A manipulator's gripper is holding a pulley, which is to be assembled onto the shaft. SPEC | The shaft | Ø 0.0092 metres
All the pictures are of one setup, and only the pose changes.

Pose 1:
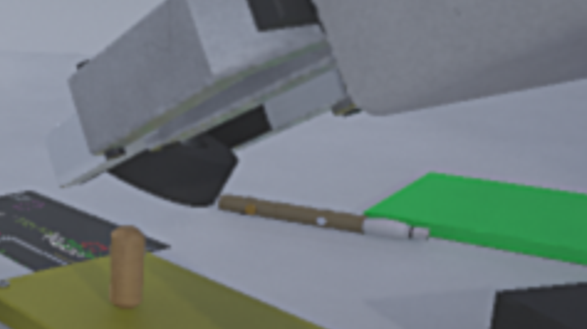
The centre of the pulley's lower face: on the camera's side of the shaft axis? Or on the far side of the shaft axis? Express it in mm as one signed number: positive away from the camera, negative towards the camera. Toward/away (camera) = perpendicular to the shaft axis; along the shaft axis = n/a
-3.7
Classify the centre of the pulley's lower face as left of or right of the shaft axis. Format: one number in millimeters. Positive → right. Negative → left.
+2.7
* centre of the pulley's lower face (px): (140, 169)
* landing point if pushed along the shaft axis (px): (138, 232)

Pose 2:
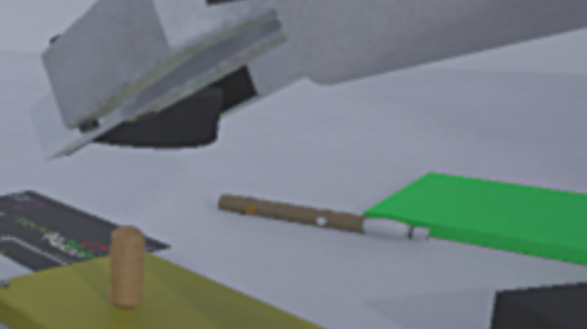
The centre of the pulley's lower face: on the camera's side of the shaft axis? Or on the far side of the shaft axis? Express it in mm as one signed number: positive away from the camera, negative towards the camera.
-1.4
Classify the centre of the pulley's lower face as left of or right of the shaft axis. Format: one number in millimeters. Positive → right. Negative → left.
+0.9
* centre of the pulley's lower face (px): (135, 135)
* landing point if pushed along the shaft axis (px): (131, 229)

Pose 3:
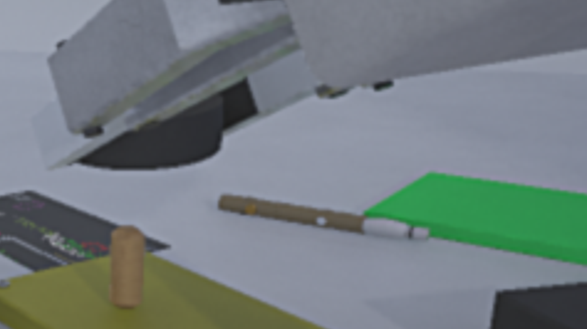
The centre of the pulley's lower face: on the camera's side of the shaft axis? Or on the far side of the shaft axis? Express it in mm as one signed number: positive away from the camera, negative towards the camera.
-1.8
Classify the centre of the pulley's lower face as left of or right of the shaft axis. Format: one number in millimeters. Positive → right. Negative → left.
+2.2
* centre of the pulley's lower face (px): (139, 149)
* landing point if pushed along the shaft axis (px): (136, 230)
